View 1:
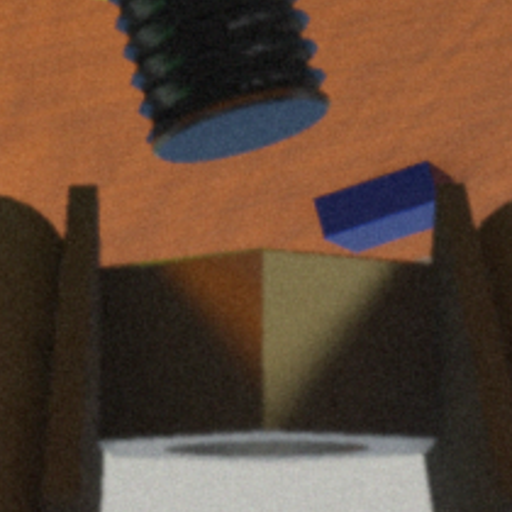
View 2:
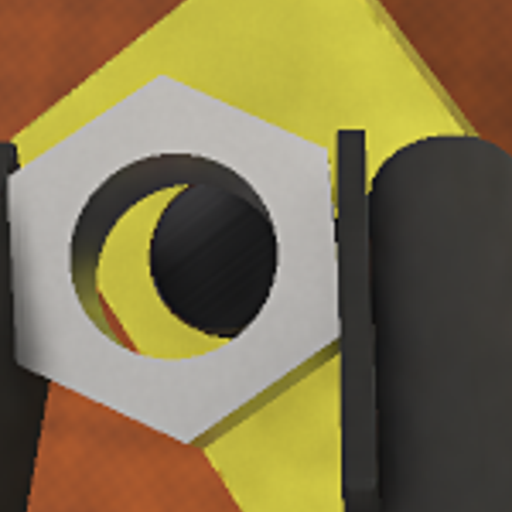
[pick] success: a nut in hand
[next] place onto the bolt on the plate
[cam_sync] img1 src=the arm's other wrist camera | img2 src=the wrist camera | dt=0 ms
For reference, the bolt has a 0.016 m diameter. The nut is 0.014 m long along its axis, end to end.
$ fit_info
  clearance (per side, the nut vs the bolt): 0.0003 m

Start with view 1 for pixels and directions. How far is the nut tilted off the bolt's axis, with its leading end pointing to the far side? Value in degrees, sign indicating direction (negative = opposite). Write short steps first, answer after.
If it were straight, the nut would be seen about 80° from end-on
It's seen about 81° from end-on
Its back end leans 81 - 80 = 1° to the far side, so its leading end points to the near side
=> -1

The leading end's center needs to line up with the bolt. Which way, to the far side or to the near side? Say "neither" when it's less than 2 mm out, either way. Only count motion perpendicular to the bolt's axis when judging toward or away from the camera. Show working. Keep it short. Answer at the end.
View 1: leading end at (265, 279), bolt at (243, 132)
View 2: leading end at (192, 277), bolt at (222, 253)
Let g be the gap along the axis, d the offset away from view 1's camera, and s the offset to the right in view 1
s ≈ -1.4 mm
In view 1 it looks 11.7 mm out along the axis: 0.97 g + 0.24 d = 11.7
In view 2 it looks 2.8 mm across the axis (down is positive): -0.91 d + 0.42 s = 2.8
Solving: g = 13.0 mm, d = -3.7 mm
=> Far side

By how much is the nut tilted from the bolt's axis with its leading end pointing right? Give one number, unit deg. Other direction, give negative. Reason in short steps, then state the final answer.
Leading end at (265, 279)
10 mm back along its center line: (267, 403)
If it were straight, that would be at (299, 399)
The difference has a component of 32.1 px left
At about 12.62 px/mm, that's 32.1 / 12.62 = 2.5 mm
Its back end leans asin(2.5 / 10) = 14° that way, so its leading end points right
=> 14

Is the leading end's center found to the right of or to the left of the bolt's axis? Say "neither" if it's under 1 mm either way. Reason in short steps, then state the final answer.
Leading end at (265, 279), bolt at (243, 132)
Gap along the axis ≈ 13.0 mm
Pushed straight on, it lands at (223, 126)
Its miss has a component of 17.3 px left
Scale that way ≈ 12.23 px/mm
Offset = 17.3 / 12.23 = 1.4 mm
=> Left
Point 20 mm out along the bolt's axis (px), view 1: (307, 363)
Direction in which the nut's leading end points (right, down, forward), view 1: [-0.01, -0.99, 0.13]
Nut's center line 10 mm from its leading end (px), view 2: (178, 261)
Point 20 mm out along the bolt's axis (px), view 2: (141, 228)
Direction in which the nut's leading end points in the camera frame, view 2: [0.00, 0.19, 0.98]
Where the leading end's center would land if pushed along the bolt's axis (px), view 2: (241, 289)
